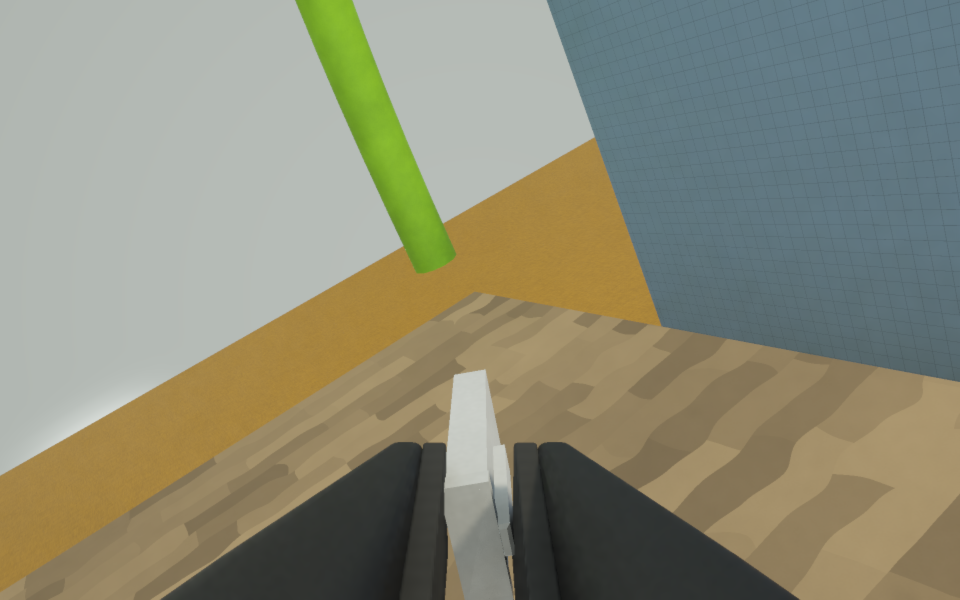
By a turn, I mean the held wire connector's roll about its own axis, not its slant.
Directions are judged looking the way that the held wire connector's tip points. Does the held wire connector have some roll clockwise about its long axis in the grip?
No
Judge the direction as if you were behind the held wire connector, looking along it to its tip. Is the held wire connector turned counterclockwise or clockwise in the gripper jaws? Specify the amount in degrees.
11° counterclockwise
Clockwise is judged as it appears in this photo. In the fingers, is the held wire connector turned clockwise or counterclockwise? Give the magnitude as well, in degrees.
11° counterclockwise
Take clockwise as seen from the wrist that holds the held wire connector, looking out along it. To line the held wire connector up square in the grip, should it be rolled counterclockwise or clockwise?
Clockwise
